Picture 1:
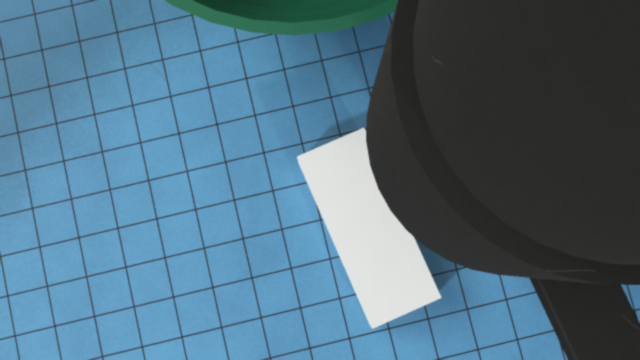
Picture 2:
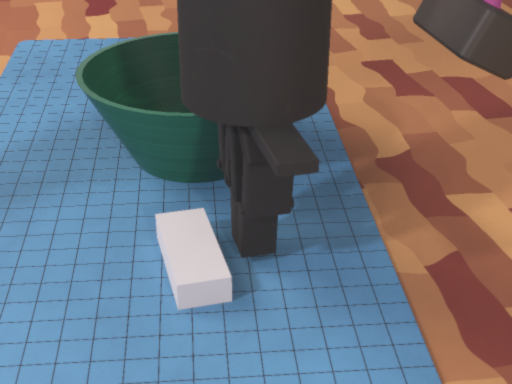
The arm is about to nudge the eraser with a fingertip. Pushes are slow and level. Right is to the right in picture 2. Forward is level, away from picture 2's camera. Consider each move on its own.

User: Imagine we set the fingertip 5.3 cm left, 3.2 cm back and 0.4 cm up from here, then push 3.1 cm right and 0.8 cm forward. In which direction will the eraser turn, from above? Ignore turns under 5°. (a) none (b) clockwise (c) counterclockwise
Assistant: c

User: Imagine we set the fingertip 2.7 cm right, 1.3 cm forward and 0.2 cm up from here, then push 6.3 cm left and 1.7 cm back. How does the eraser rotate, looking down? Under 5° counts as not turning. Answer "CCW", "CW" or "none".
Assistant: CCW

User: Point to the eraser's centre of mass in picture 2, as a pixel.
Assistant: [191, 255]
